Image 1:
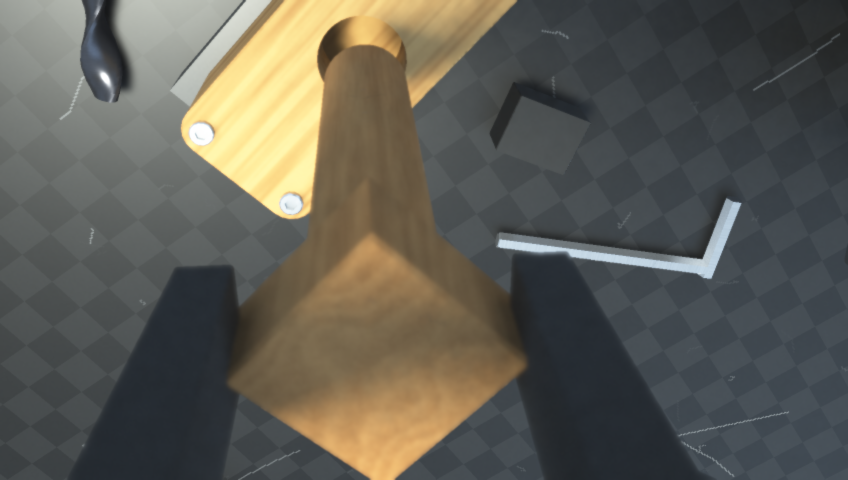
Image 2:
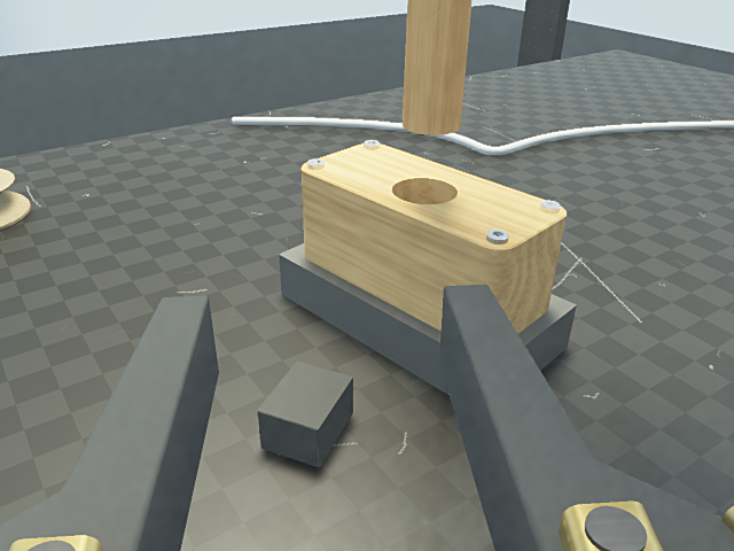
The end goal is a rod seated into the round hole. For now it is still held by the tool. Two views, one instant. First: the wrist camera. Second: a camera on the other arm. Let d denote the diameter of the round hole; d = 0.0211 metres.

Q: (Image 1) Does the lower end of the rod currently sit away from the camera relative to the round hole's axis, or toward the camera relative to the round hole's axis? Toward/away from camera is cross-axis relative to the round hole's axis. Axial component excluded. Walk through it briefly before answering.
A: Image 1: tip at (365,85), round hole at (362,60)
Image 2: tip at (431,125), round hole at (424,190)
Let g be the gap along the axis, d the offset away from image 1's camera, and s the offset to the right in image 1
s ≈ 0.6 mm
In image 1 it looks 5.1 mm out along the axis: 0.27 g + 0.96 d - 0.01 s = 5.1
In image 2 it looks 19.5 mm out along the axis: 0.92 g - 0.04 d - 0.4 s = 19.5
Solving: g = 21.4 mm, d = -0.7 mm
So: toward
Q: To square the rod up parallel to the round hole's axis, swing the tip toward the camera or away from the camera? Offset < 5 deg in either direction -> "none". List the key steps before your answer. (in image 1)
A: If it were straight, the rod would be seen about 17° from end-on
It's seen about 17° from end-on
Its back end leans 17 - 17 = 0°
So: none
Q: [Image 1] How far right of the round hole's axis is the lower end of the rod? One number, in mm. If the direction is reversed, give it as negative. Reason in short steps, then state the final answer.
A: Tip at (365,85), round hole at (362,60)
Gap along the axis ≈ 21.5 mm
Pushed straight in, it lands at (364,58)
Its miss has a component of 2.5 px right
Scale that way ≈ 4.26 px/mm
Offset = 2.5 / 4.26 = 0.6 mm
So: 0.6
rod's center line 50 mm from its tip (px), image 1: (369,180)
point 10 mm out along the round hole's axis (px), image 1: (362,73)
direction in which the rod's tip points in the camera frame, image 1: [-0.08, -0.47, 0.88]
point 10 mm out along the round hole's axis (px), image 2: (426,160)
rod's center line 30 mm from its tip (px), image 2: (438,20)
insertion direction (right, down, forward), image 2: [-0.02, 0.86, 0.52]
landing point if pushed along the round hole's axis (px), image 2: (426,191)
